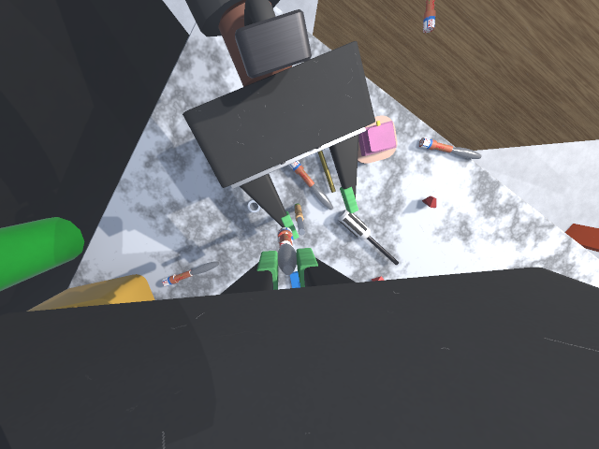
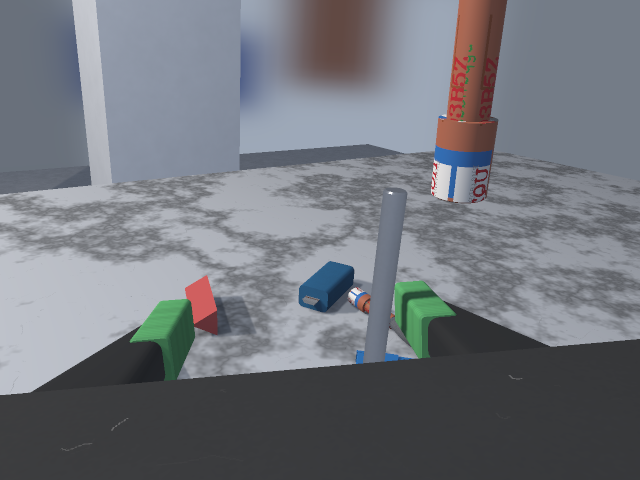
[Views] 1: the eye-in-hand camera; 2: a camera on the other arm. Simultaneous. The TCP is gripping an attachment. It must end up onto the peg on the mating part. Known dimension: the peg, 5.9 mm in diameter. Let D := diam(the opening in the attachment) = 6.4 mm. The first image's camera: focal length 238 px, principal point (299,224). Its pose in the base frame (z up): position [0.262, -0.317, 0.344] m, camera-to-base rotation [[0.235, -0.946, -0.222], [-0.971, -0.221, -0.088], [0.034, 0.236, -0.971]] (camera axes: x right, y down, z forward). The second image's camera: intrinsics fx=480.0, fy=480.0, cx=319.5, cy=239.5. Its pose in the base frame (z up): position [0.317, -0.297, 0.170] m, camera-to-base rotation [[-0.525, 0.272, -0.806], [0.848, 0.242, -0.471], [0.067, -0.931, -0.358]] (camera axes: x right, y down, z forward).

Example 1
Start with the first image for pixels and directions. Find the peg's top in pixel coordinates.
(301,232)
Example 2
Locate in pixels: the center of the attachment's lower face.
(284,234)
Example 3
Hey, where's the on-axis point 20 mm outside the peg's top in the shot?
(302,238)
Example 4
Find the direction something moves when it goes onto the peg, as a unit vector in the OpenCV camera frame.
[-0.03, -0.24, 0.97]
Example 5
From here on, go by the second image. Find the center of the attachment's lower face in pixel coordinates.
(458,194)
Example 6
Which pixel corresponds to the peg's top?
(395,190)
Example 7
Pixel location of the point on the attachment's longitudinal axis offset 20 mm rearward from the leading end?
(469,109)
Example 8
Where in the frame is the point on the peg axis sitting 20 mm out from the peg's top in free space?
(406,105)
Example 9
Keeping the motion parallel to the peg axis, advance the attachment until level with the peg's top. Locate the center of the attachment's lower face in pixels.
(457,197)
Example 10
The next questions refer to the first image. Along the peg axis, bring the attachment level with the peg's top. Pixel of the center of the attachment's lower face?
(285,234)
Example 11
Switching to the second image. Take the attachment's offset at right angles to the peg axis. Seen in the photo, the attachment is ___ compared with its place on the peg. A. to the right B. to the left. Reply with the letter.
A
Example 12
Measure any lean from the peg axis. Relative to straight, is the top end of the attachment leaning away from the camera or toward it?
It leans 3.4 degrees toward the camera.
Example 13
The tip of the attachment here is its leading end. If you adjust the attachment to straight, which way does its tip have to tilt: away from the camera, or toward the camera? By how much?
Toward the camera, 3.4 degrees
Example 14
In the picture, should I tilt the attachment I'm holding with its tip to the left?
Yes
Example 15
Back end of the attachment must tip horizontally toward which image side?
Right
